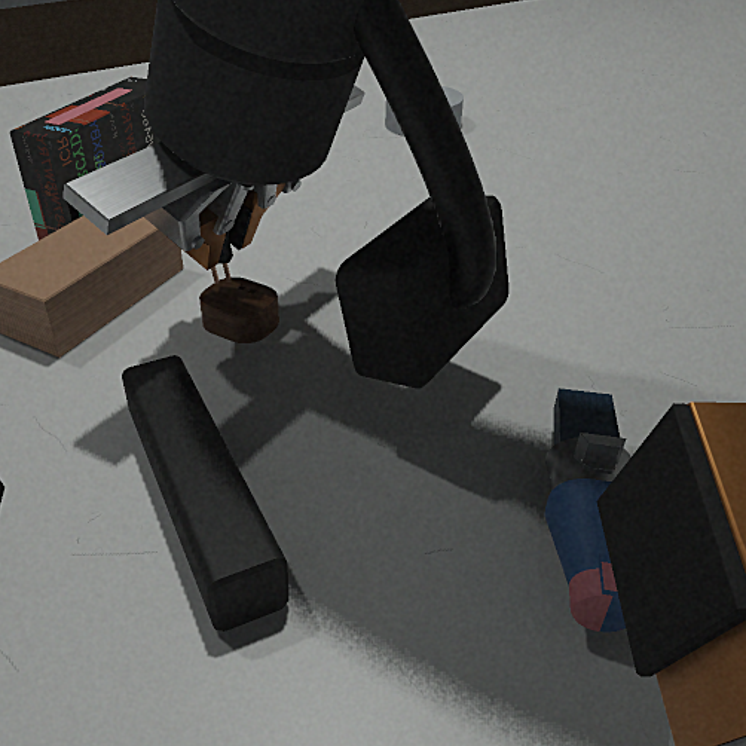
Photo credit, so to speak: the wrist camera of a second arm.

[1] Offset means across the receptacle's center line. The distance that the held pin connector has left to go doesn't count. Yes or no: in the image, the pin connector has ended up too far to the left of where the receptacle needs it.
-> Yes

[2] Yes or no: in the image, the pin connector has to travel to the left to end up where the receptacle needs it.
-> No

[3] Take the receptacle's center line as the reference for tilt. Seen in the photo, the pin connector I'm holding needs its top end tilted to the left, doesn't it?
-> No
